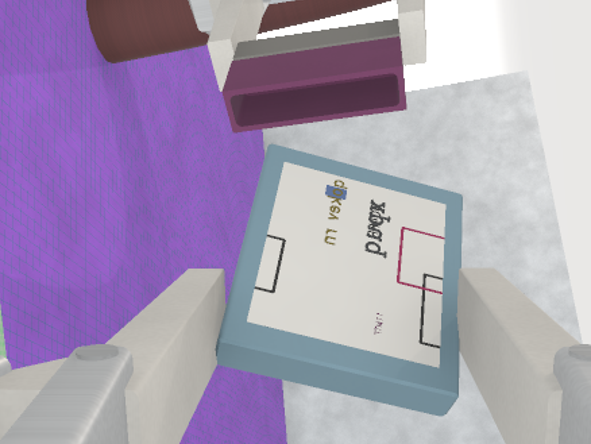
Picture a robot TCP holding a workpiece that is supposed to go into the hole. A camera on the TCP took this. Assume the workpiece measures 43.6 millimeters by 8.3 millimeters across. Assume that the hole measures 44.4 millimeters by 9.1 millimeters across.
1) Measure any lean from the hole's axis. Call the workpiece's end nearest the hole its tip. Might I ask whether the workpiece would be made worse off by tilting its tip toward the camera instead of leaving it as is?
Yes
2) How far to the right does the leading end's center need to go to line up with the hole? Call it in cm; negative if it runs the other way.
-1.27
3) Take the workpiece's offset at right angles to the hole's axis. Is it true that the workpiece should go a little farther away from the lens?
Yes
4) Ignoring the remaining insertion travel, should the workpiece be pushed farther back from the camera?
Yes.
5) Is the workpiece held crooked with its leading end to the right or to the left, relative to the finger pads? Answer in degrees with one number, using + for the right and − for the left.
6
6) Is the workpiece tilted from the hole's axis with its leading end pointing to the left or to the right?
right
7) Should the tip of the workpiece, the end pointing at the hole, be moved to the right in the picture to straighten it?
No
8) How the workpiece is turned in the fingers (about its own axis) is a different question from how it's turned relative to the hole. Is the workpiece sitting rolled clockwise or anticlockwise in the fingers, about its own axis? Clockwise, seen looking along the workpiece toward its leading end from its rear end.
clockwise
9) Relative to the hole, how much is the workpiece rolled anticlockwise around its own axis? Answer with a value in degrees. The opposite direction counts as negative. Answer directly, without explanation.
-24
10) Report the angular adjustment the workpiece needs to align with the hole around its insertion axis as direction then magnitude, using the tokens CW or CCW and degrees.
CCW 24
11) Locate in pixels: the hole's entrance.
[314, 100]
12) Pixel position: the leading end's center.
[362, 181]
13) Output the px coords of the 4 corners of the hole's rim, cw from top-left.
[228, 96], [397, 72], [400, 105], [237, 127]
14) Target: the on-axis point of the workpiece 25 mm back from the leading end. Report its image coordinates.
[351, 266]
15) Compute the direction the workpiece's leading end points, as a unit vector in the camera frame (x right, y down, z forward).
[0.12, -0.78, 0.62]
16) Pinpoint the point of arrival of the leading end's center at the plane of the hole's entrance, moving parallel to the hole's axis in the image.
[363, 93]
